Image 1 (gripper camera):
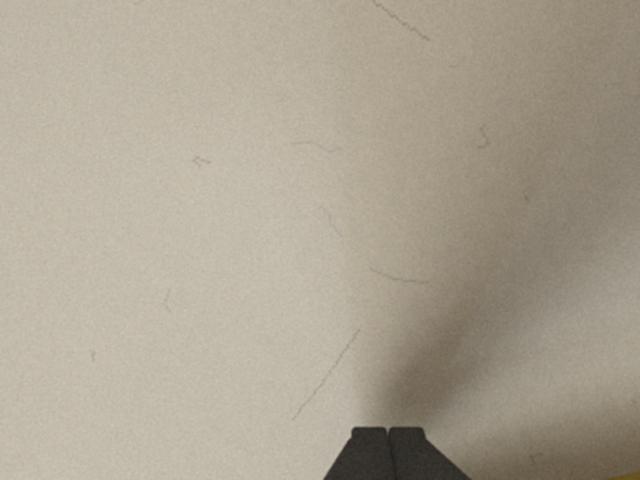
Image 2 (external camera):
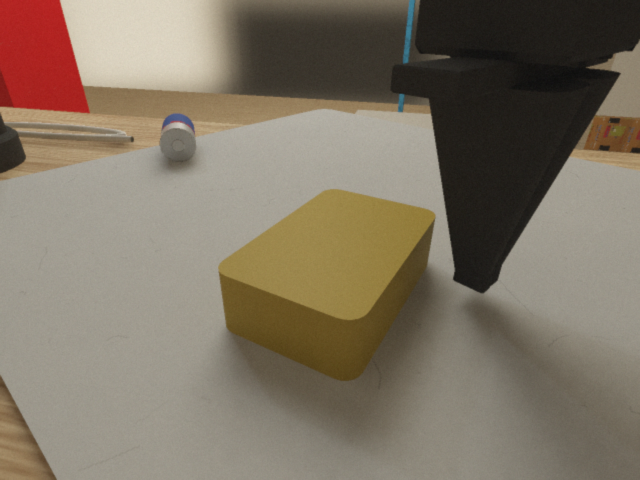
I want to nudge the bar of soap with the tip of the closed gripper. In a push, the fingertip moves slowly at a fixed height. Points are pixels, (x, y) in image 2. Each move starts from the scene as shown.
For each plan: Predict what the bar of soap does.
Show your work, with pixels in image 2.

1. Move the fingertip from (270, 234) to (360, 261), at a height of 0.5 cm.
Center of mass: (338, 263)
Looking along the push, its line passes 1.7 cm left of the center of mass.
Pushing on the left turns it clockwise.
Answer: It slides, and turns clockwise by about 30° (seen from above).

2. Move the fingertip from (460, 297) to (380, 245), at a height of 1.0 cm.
Center of mass: (338, 263)
Looking along the push, its line passes 2.8 cm right of the center of mass.
Pushing on the right turns it counterclockwise.
Answer: It slides, and turns counterclockwise by about 30° (seen from above).
